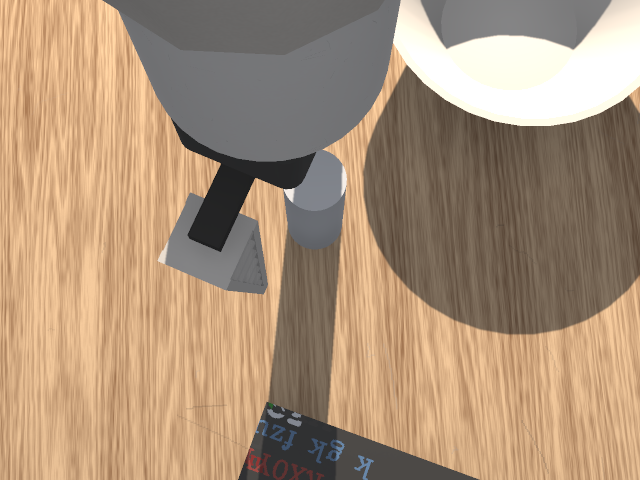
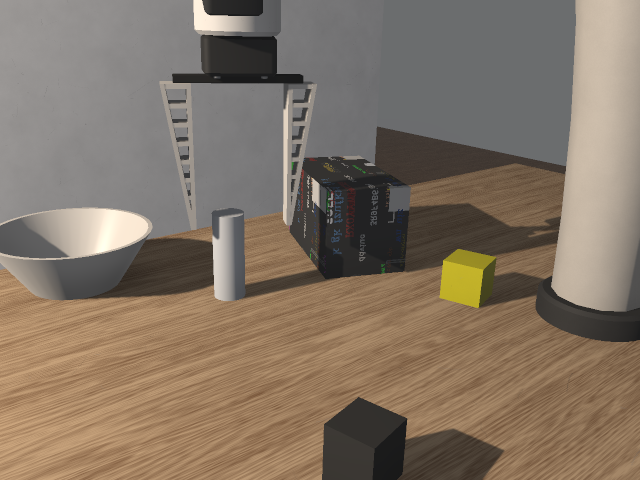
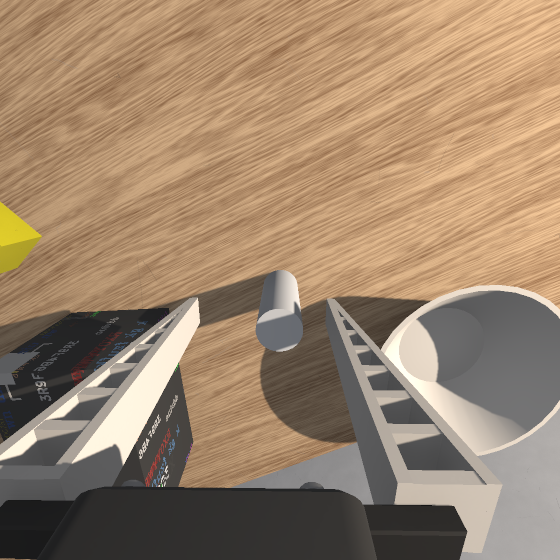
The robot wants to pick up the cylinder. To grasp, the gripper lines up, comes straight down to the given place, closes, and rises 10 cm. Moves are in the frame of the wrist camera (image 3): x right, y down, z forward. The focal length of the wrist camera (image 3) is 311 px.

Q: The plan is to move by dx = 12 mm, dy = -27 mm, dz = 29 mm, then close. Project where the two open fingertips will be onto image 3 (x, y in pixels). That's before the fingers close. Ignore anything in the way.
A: (229, 265) and (338, 265)

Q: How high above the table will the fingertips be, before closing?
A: 28 mm

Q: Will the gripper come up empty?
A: Yes.

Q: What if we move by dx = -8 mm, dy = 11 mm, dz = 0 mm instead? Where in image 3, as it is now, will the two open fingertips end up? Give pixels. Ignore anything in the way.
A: (185, 329) and (312, 330)

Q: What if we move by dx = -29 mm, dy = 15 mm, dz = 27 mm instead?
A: (164, 329) and (274, 330)
